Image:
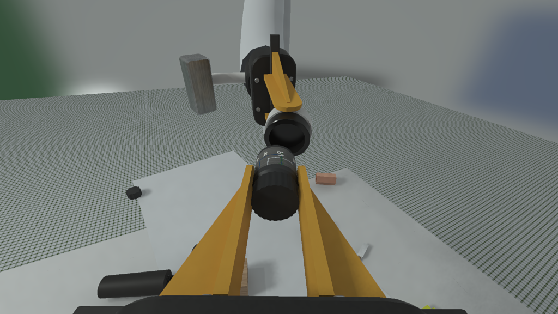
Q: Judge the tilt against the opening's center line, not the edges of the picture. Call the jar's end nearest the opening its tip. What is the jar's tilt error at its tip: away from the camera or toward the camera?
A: The tip is off by 8° away from the camera.

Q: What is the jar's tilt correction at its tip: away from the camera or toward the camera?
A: The tip needs 8° toward the camera.

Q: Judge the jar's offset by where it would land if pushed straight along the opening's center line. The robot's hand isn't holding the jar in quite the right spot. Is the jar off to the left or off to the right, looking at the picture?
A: It's off to the left.

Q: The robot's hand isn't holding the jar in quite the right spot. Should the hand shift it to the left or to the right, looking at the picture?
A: It should shift it to the right.

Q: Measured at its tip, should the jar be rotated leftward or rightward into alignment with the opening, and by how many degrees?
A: Rightward, 6°

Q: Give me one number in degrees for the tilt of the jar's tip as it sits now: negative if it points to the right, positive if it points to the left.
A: +6°

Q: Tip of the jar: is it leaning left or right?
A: Left.
